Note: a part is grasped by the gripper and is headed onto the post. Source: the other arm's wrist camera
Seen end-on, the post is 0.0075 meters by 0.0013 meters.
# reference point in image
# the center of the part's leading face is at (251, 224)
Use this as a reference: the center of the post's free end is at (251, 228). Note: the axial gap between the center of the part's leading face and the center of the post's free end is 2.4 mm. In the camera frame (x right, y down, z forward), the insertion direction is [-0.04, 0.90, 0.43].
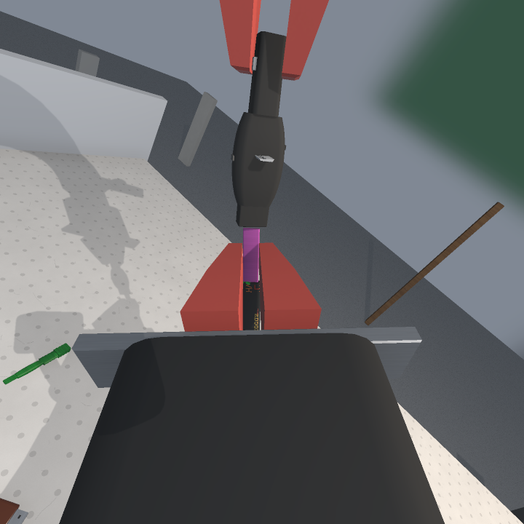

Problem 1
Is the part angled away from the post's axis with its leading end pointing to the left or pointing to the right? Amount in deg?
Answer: 5 deg left

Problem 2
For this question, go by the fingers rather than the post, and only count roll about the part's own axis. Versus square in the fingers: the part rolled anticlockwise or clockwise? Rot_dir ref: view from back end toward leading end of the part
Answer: anticlockwise

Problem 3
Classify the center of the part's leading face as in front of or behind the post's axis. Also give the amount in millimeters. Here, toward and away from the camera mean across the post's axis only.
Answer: 2 mm in front

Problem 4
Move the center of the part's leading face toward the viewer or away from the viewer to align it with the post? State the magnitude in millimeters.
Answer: 2 mm away

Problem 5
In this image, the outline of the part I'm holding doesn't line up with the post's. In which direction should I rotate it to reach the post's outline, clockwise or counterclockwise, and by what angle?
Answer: Clockwise, 19°.

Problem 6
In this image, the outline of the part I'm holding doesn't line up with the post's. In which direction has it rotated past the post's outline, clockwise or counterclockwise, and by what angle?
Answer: Counterclockwise, 19°.

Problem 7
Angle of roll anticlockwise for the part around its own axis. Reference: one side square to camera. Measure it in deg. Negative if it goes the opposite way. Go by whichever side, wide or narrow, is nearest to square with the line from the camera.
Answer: +16

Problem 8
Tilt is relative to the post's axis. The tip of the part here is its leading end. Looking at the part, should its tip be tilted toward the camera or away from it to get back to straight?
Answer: toward

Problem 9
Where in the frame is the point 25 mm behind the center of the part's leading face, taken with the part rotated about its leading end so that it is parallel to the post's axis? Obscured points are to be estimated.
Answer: (252, 164)
